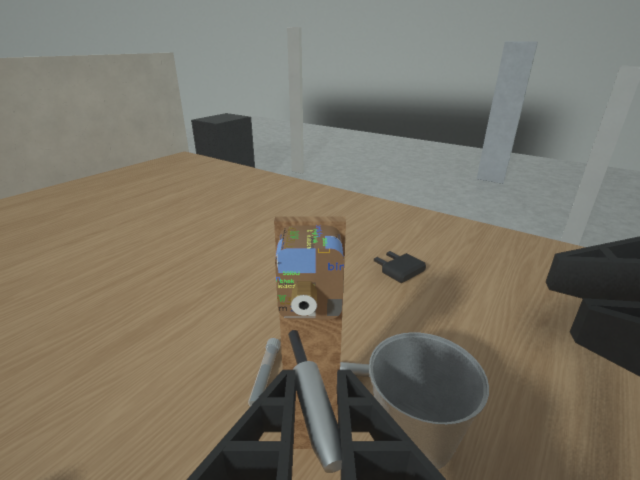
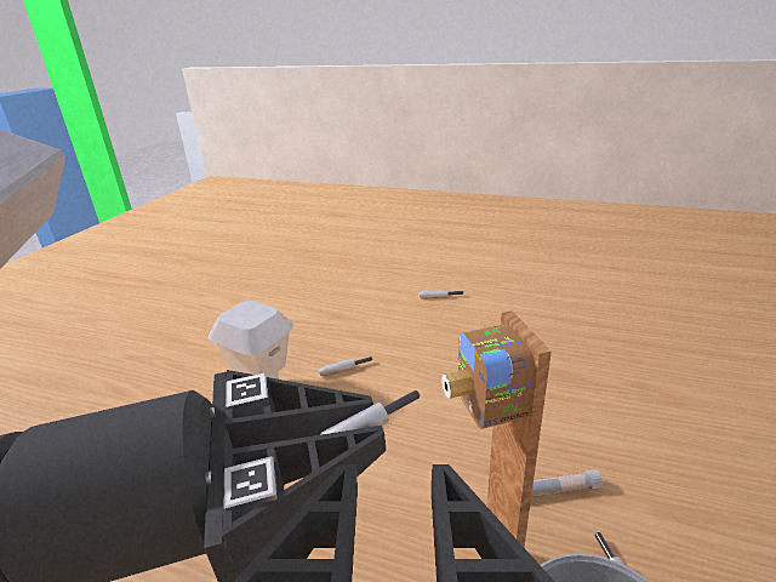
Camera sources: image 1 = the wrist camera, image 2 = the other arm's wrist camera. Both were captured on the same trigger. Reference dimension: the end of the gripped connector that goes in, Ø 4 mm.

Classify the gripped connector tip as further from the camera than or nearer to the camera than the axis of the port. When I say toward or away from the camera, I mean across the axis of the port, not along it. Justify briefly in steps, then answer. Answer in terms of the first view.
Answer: The first view: tip at (292, 332), port at (303, 305)
The second view: tip at (418, 393), port at (446, 386)
Let g be the gap along the axis, d the offset away from the first view's camera, and s the offset to the right in the first view
s ≈ -3.6 mm
In the first view it looks 10.4 mm out along the axis: 0.62 g + 0.79 d + 0.01 s = 10.4
In the second view it looks 12.6 mm out along the axis: 0.96 g + 0.2 d - 0.2 s = 12.6
Solving: g = 11.5 mm, d = 4.2 mm
=> Further
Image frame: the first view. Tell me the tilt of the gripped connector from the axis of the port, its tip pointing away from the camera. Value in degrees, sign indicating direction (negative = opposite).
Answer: -4
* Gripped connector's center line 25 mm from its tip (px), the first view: (310, 387)
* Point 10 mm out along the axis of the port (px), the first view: (303, 321)
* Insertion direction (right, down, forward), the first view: [0.00, -0.46, 0.89]
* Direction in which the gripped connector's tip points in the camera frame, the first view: [-0.28, -0.52, 0.81]
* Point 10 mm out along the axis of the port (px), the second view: (424, 391)
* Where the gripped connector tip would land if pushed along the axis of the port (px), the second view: (442, 388)
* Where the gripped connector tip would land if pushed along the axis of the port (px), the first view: (294, 313)
